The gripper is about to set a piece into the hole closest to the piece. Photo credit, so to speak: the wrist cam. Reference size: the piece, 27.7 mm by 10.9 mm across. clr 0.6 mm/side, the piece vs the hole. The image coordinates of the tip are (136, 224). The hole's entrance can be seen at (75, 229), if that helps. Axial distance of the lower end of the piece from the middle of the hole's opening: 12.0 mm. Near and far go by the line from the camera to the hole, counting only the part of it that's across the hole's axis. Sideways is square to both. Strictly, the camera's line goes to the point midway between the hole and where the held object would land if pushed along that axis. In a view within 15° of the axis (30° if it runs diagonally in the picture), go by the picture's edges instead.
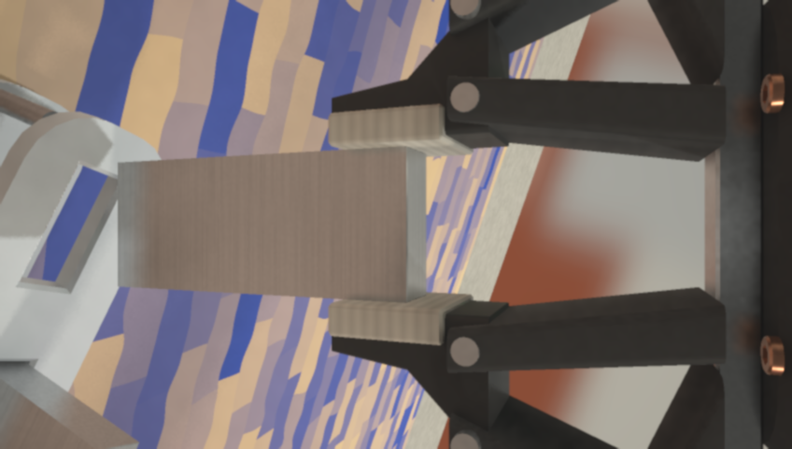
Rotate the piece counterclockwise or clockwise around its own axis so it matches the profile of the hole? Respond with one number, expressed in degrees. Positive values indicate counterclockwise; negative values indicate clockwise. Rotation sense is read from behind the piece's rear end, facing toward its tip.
-14
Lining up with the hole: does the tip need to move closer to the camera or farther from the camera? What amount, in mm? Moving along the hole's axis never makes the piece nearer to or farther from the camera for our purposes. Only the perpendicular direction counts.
closer, 3.0 mm
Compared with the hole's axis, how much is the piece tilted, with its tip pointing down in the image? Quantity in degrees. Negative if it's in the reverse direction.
+19
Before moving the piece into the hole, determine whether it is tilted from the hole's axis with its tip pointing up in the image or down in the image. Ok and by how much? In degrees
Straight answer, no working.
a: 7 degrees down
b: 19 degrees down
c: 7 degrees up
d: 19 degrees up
b
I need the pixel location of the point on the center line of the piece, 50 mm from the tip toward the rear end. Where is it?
(325, 224)
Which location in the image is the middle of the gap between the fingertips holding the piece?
(354, 224)
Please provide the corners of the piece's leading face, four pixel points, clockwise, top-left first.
(116, 162), (155, 167), (155, 281), (116, 286)
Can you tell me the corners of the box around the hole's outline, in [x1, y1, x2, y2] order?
[21, 165, 122, 290]
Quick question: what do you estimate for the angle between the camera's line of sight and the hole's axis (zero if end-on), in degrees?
41 degrees
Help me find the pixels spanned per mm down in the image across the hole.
4.5
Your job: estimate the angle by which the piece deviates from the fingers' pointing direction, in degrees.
0 degrees
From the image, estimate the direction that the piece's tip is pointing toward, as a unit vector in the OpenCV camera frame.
[-0.93, 0.00, 0.37]
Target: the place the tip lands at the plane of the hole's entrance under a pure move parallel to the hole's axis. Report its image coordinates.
(102, 207)
